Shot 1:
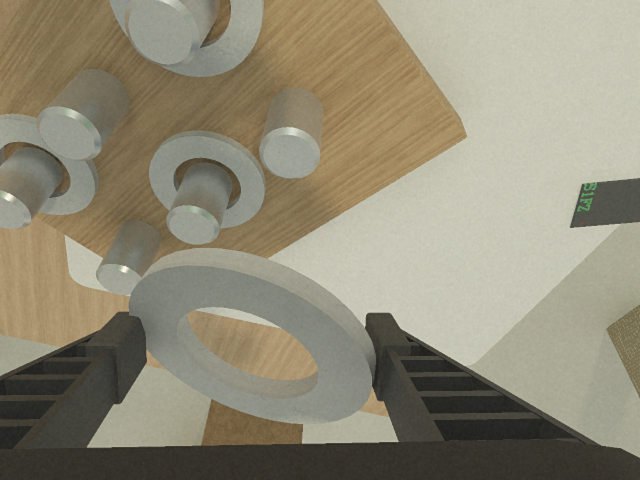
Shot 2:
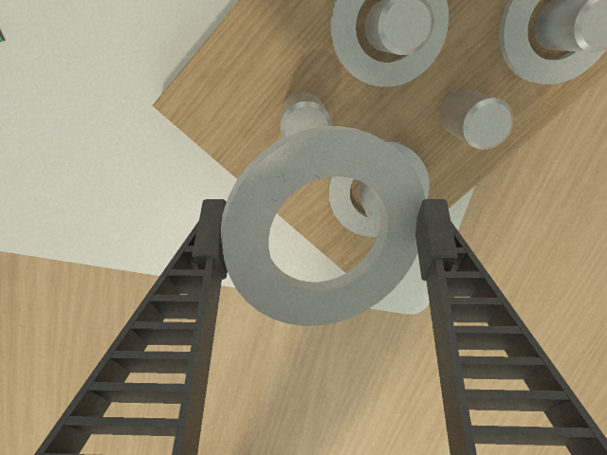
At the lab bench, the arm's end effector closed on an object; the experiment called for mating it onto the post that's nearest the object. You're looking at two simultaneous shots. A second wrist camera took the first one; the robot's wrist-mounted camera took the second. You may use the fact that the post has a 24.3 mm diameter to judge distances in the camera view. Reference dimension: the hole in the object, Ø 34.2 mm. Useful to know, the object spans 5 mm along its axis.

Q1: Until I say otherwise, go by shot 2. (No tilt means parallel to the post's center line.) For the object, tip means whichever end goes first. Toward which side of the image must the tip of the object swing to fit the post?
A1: Right
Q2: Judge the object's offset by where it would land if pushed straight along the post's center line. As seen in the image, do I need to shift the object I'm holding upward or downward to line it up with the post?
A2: upward
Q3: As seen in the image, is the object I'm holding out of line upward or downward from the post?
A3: downward
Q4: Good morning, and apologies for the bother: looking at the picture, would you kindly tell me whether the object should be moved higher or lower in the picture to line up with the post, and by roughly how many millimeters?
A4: Higher, by 9.7 mm
